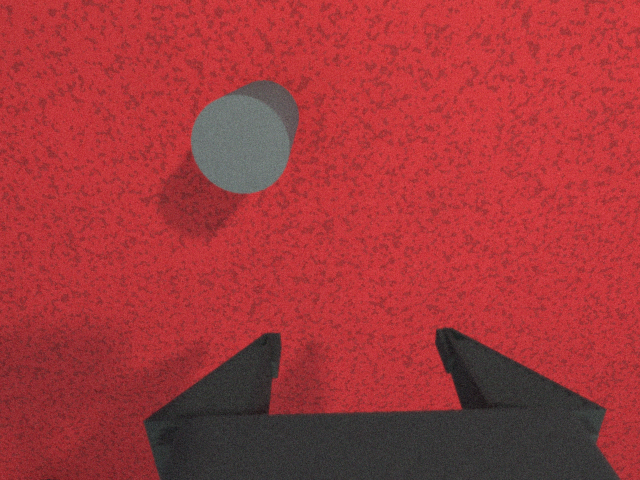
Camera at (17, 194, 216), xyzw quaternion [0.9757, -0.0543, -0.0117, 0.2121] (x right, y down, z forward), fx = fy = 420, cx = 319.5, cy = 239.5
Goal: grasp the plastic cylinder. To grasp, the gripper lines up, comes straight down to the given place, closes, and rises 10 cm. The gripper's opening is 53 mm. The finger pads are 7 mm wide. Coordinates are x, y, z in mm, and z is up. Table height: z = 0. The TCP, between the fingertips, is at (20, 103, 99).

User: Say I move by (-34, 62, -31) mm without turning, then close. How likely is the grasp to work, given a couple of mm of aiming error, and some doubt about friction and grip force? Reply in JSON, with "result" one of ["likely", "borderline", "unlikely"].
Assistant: {"result": "likely"}

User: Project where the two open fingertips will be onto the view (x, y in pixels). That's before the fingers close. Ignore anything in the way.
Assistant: (169, 151) and (318, 146)

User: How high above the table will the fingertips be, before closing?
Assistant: 67 mm
